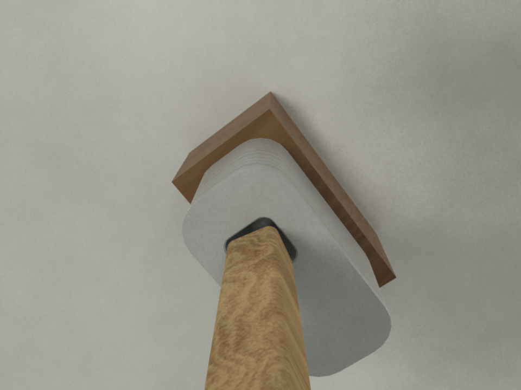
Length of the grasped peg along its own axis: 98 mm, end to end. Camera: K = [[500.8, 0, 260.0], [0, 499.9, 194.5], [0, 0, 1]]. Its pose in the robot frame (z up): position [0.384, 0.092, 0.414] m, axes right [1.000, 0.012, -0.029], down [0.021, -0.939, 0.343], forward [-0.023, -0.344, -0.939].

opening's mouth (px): [260, 250]
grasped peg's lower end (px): [260, 256]
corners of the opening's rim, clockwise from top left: [220, 245], [266, 213], [301, 256], [255, 286]
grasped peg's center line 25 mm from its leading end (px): [260, 303]
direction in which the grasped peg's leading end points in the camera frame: [0.00, -0.29, 0.96]
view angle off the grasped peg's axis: 24 deg
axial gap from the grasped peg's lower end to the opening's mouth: 1.7 mm
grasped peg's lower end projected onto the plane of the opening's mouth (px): [260, 253]
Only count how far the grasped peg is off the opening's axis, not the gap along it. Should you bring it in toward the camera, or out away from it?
In toward the camera
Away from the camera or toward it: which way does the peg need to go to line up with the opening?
toward
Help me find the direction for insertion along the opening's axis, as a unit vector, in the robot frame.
[0.00, 0.00, -1.00]
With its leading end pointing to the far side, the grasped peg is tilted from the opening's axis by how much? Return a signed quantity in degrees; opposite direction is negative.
+3
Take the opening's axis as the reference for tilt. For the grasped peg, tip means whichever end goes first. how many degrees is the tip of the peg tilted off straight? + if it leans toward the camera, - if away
-3°
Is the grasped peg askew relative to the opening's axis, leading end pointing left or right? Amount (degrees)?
1 deg left
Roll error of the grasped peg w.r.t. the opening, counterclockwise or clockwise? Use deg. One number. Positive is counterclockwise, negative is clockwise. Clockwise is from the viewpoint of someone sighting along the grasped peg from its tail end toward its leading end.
-13
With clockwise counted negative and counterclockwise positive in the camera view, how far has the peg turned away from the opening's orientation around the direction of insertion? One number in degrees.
-13°
